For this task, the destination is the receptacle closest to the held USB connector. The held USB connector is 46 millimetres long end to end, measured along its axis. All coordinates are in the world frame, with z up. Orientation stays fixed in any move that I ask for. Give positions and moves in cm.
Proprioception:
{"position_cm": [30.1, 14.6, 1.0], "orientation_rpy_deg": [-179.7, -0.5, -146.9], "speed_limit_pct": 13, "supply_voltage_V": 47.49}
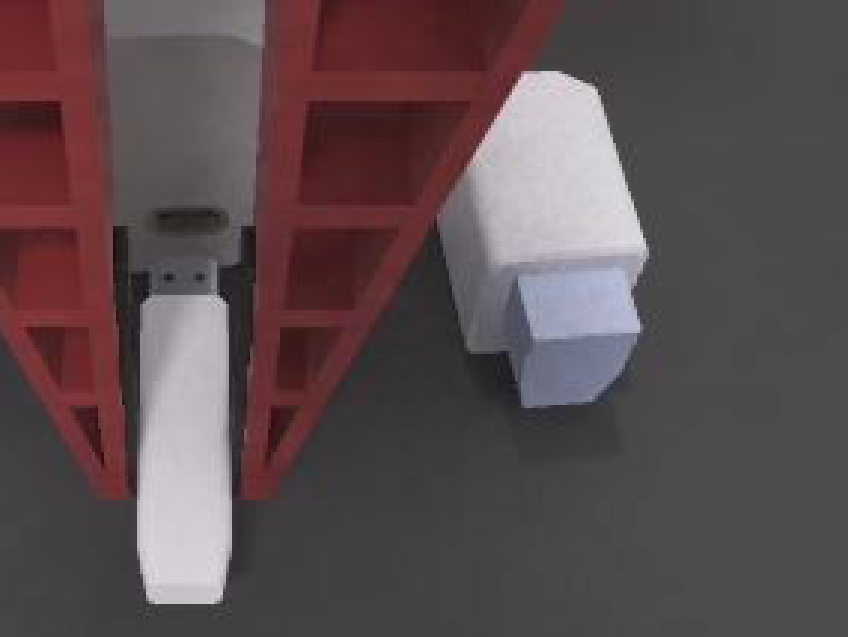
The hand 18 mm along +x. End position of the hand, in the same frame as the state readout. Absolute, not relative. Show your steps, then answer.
Now at [30.1, 14.6, 1.0]
Move by [1.8, 0.0, 0.0]
x: 30.1 + 1.8 = 31.9
y: 14.6 + 0.0 = 14.6
z: 1.0 + 0.0 = 1.0
Answer: [31.9, 14.6, 1.0]
